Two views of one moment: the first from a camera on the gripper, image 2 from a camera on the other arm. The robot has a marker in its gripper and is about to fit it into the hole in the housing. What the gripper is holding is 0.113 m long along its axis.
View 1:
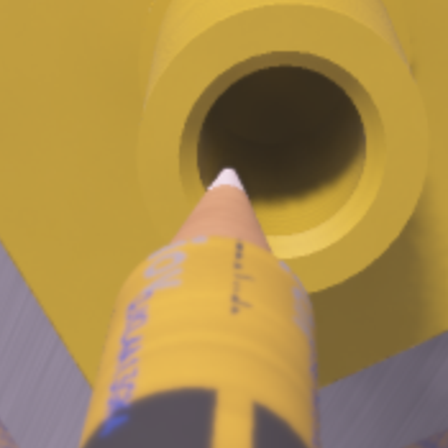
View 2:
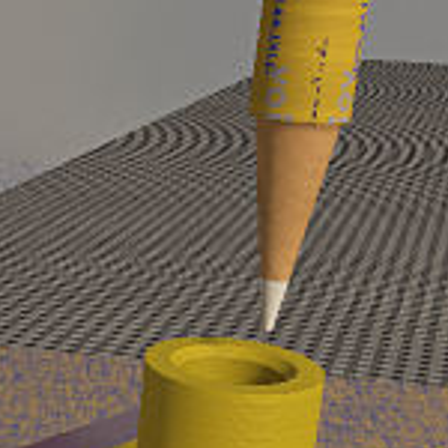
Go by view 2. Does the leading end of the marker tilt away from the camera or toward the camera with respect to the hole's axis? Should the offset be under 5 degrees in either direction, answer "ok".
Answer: ok

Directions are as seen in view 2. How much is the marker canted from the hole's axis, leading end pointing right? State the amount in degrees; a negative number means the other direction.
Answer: -1

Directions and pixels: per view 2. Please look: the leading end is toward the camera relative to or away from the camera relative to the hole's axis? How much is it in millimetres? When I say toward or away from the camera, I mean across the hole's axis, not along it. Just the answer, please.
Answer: away, 2.8 mm

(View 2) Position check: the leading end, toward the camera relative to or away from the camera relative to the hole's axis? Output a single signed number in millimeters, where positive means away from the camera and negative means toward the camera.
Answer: 2.8

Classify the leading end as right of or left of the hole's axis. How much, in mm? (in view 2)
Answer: right, 5.2 mm

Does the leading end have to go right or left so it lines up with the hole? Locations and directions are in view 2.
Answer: left

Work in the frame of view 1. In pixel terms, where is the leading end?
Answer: (228, 176)

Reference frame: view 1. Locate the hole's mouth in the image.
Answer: (281, 159)

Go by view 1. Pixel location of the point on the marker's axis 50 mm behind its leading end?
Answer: (206, 396)

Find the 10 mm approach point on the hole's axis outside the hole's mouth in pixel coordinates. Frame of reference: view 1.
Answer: (284, 189)

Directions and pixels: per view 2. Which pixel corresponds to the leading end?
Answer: (266, 329)

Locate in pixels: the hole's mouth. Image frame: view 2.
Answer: (233, 363)

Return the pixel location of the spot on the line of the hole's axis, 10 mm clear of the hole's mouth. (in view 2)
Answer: (239, 312)

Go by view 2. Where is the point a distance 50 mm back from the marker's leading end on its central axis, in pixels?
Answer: (307, 53)

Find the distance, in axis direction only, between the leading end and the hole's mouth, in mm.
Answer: 6.6 mm

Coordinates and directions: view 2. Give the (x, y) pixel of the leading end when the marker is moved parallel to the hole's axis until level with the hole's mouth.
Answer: (262, 362)

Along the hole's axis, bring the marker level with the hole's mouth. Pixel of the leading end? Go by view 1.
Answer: (228, 157)
